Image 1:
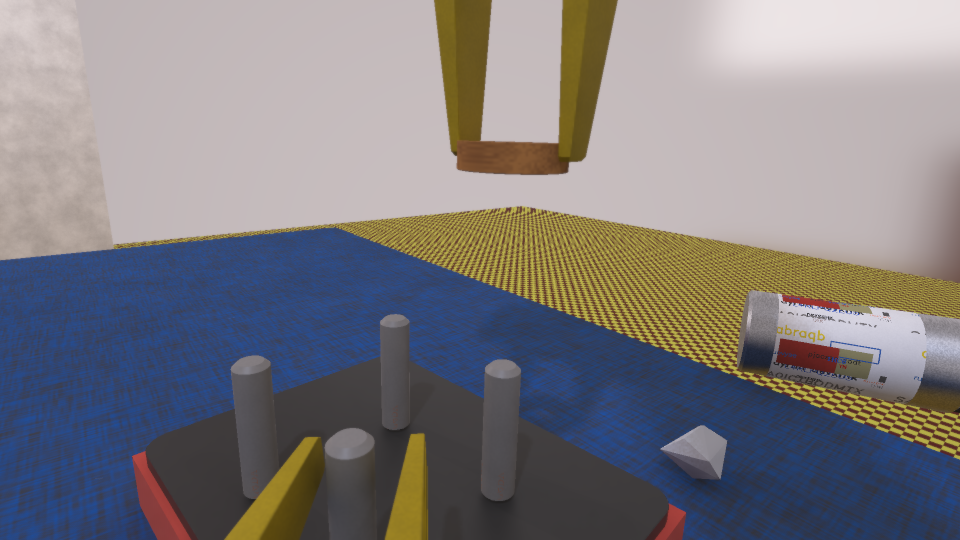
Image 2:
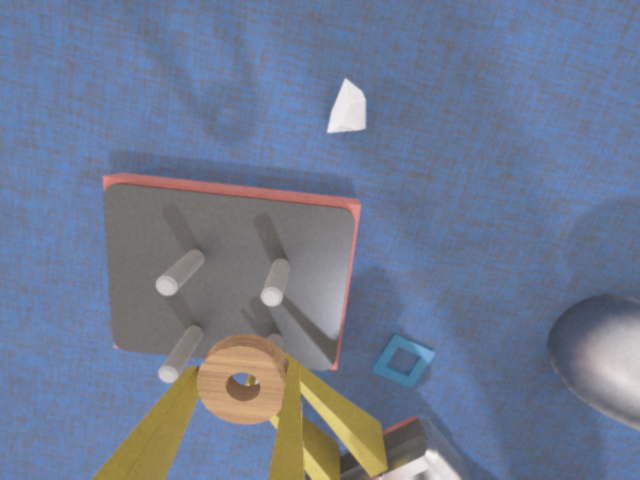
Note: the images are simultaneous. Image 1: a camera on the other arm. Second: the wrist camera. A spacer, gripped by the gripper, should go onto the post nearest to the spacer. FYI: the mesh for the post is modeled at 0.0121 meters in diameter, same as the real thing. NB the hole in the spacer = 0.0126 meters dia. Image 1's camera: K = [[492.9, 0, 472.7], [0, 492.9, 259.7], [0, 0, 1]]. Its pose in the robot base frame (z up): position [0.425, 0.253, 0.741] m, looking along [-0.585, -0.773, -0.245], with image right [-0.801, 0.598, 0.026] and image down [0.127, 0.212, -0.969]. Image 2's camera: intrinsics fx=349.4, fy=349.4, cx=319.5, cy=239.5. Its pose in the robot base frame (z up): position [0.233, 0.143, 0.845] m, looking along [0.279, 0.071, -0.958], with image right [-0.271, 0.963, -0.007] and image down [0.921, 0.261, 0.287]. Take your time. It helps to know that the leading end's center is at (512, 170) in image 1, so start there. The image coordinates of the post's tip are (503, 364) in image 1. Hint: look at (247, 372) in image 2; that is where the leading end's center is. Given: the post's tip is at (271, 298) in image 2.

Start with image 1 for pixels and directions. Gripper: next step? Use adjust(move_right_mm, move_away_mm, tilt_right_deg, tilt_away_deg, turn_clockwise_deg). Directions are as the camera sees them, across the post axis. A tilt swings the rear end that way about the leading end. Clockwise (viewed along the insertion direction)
adjust(0.0, -0.2, 0, 0, 0)
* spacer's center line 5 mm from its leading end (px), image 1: (512, 153)
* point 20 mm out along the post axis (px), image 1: (505, 308)
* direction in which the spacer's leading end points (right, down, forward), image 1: [-0.02, 0.97, 0.24]
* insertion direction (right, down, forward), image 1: [-0.03, 0.97, 0.25]
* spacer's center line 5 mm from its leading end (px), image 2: (244, 380)
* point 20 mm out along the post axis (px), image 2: (265, 315)
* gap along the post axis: 64 mm
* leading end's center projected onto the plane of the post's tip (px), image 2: (271, 297)
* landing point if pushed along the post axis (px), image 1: (503, 364)
